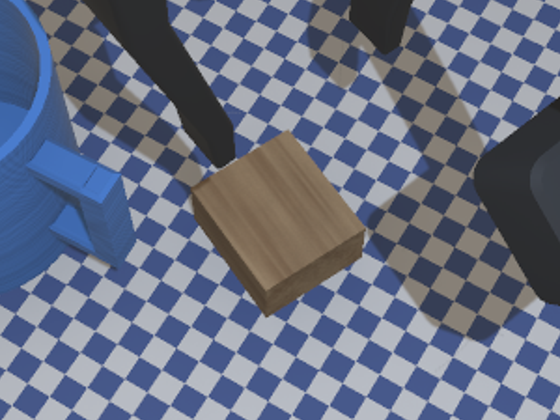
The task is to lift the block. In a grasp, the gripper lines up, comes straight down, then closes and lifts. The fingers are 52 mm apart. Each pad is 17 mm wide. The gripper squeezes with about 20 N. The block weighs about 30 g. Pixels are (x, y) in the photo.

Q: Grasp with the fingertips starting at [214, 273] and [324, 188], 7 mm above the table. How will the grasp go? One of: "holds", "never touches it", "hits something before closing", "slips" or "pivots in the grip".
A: holds
